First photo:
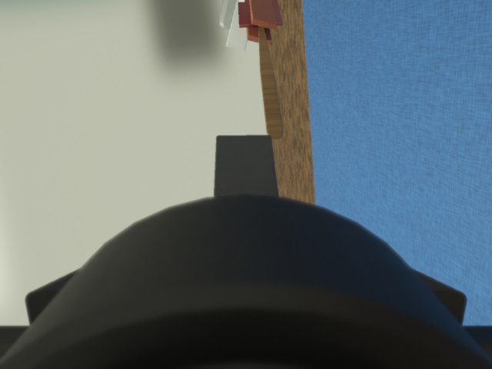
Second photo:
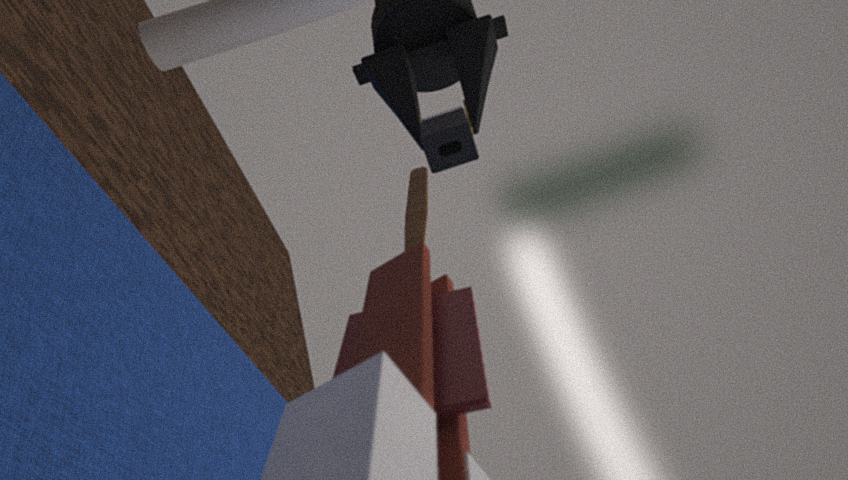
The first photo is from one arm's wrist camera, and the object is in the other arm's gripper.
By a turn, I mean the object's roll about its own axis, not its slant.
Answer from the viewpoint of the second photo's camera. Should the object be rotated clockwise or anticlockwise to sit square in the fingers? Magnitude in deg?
18° anticlockwise
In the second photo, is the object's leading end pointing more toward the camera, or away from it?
Away
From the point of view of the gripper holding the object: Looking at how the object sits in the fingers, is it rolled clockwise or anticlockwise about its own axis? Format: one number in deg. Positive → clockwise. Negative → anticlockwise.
18
